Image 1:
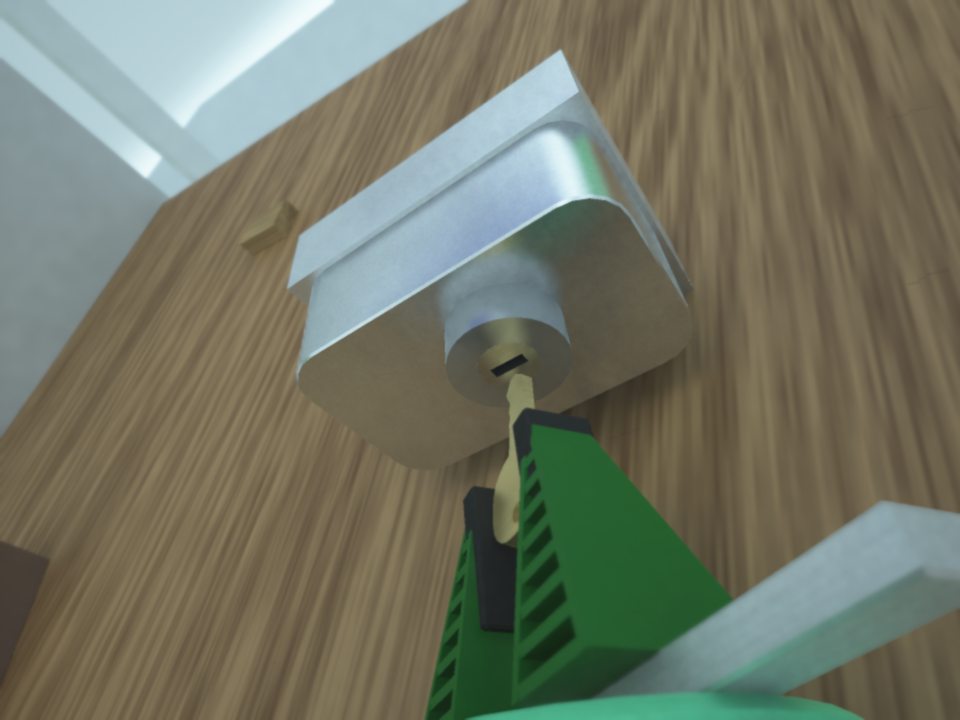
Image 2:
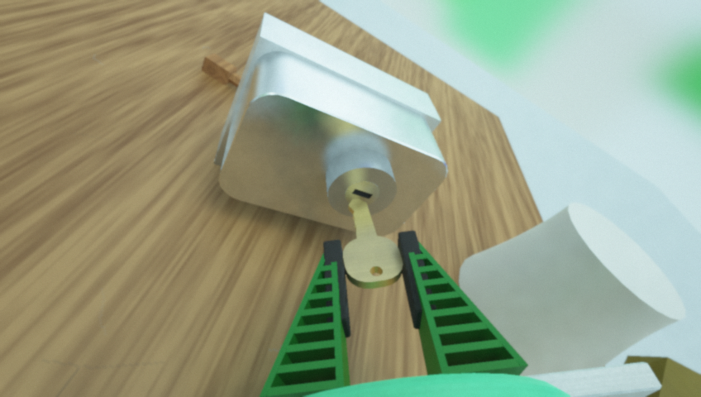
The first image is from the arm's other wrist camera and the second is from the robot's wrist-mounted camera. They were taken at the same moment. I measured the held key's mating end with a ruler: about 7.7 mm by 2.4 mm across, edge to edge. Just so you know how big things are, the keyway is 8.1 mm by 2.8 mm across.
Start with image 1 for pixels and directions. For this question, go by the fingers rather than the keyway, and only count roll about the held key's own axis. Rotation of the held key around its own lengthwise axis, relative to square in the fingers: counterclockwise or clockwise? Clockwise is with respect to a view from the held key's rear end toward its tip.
Clockwise
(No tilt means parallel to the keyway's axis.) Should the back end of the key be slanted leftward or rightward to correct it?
It should be slanted rightward.
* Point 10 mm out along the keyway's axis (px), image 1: [513, 400]
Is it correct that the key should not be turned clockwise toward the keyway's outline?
No
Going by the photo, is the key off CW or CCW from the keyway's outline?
It's off 29° CCW.
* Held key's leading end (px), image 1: [517, 379]
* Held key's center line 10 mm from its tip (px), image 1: [519, 410]
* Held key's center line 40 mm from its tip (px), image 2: [378, 282]
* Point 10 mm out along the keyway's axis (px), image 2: [365, 212]
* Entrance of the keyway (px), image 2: [362, 193]
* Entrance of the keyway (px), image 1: [509, 365]
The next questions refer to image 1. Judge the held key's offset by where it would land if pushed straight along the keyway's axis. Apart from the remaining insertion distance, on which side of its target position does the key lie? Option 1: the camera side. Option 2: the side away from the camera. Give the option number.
2
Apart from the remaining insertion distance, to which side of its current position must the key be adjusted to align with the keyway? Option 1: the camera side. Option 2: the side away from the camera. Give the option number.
1
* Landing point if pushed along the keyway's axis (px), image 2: [355, 200]
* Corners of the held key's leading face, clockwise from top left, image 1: [515, 373], [525, 377], [520, 384], [510, 381]
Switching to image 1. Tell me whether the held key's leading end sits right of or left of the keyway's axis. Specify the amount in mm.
Right, 1 mm
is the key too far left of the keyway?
no
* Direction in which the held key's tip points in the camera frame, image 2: [-0.16, -0.62, 0.77]
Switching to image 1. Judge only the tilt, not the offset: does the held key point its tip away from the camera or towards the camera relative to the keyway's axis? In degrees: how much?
Away, 7°
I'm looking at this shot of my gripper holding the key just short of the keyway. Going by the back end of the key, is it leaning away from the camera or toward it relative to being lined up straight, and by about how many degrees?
Toward the camera, 7°
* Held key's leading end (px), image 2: [355, 201]
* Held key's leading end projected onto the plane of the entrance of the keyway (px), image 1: [517, 378]
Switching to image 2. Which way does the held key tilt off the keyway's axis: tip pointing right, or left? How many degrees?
Left, 5°
